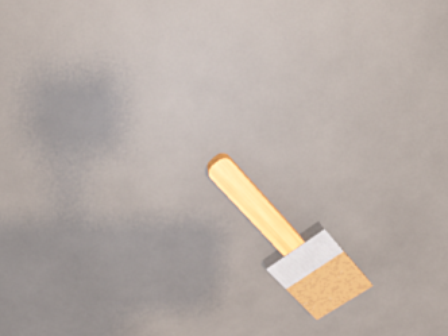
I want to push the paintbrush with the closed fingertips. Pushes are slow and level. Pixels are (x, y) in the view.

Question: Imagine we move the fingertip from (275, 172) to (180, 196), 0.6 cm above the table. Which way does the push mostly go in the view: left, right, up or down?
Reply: left

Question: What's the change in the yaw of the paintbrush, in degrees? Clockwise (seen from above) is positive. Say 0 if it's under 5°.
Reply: -21
